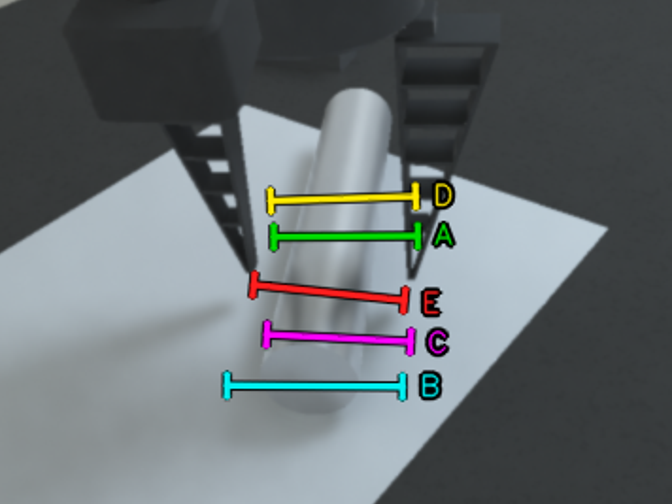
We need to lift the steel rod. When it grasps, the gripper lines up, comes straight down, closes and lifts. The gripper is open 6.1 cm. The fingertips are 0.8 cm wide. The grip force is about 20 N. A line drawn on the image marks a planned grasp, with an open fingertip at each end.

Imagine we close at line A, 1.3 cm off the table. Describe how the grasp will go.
It's held firmly, and lifts cleanly.
